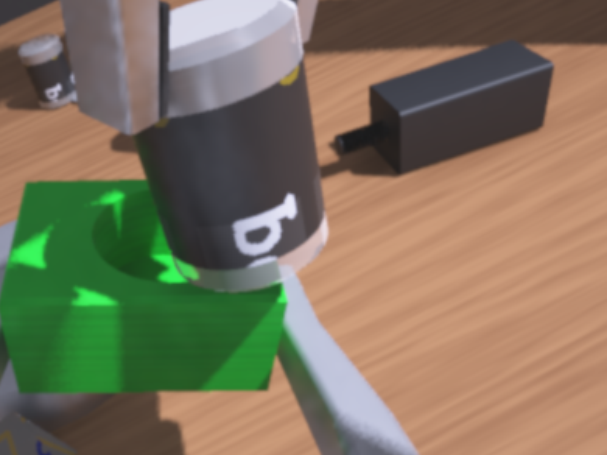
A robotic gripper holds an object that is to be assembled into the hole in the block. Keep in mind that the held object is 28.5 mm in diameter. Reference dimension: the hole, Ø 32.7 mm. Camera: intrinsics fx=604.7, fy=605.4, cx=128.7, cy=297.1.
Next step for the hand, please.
Tilt the object's tail end 17.1 deg to the right and 5.4 deg nearer to the camera, pivoting on its leading end. Move the object 16.7 mm to the left and 14.1 mm further from the camera. Then guide it straight in.
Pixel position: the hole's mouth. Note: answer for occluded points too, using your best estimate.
(167, 231)
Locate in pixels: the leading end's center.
(249, 250)
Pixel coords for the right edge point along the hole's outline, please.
(243, 236)
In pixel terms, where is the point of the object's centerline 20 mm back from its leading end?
(227, 154)
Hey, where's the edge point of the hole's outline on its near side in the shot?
(159, 281)
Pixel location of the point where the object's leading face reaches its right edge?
(316, 238)
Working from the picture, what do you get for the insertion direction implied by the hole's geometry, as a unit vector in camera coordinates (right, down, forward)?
[0.03, 0.72, 0.70]
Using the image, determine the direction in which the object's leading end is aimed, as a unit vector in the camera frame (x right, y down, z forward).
[0.30, 0.77, 0.57]
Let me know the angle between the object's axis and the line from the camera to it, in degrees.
56.4
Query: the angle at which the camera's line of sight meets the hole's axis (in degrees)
52.0
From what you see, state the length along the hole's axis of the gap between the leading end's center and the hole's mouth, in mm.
7.8
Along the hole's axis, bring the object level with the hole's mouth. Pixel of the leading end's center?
(245, 280)
